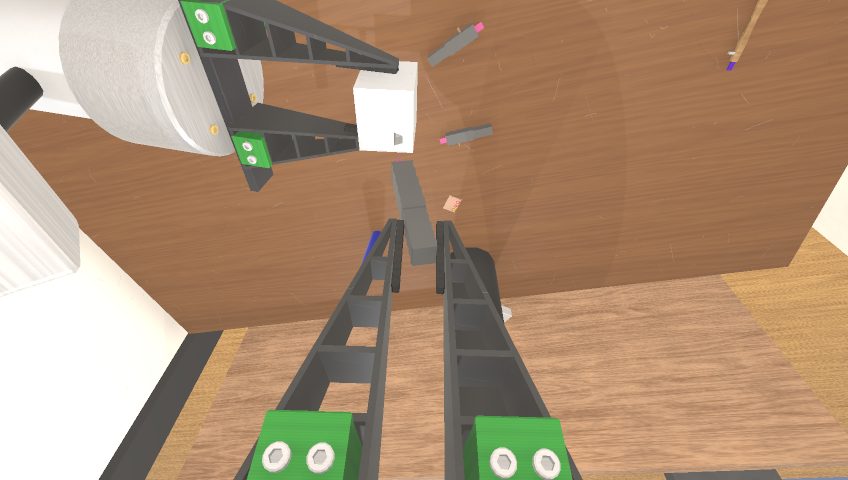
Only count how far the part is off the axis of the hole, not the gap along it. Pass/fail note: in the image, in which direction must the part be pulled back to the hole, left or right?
Left
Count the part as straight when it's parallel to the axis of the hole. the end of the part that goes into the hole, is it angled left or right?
left
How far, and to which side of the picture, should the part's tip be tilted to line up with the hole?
13° to the right
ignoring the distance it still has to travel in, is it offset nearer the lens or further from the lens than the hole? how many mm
further from the lens, 3.6 mm
